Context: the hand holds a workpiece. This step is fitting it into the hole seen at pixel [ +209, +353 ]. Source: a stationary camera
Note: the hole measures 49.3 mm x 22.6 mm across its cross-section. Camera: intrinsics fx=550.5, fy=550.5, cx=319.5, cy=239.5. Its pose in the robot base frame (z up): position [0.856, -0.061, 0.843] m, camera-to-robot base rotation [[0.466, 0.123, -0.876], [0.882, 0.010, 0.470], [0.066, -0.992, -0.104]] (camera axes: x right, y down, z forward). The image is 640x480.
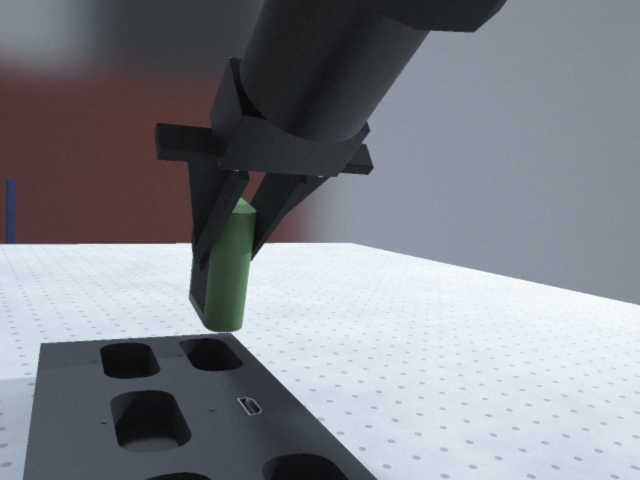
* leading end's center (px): [214, 311]
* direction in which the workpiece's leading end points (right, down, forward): [-0.15, 0.95, 0.28]
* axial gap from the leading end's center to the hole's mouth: 15.0 mm
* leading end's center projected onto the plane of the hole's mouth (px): [213, 340]
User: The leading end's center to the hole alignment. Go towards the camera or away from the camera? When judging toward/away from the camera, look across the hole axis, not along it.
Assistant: towards
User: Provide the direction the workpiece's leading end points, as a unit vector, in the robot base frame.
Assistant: [-0.20, 0.01, -0.98]
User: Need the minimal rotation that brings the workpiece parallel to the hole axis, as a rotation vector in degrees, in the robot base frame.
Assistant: [0, -12, 0]
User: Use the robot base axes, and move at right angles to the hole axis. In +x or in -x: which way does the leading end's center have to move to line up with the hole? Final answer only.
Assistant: +x
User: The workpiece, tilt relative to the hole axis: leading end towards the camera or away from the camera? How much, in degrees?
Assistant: 11° away
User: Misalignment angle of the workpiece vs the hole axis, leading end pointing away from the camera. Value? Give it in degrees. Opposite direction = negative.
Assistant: 11
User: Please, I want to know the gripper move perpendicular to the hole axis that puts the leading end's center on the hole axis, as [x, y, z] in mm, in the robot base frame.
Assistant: [19.1, -7.4, 0.0]
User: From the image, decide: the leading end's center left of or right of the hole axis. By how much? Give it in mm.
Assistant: 1.3 mm right
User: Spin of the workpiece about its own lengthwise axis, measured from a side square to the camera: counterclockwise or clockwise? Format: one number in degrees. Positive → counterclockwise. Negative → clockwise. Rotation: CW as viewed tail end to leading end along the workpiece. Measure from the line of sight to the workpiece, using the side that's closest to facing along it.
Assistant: 18
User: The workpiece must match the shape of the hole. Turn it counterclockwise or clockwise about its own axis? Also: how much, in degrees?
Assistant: 2° clockwise
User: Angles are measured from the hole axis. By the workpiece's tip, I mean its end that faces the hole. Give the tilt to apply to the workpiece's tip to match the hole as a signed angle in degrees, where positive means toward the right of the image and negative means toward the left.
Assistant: +3°
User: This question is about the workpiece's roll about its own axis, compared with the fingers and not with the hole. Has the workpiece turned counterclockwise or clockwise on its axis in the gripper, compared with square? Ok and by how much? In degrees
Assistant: 0°
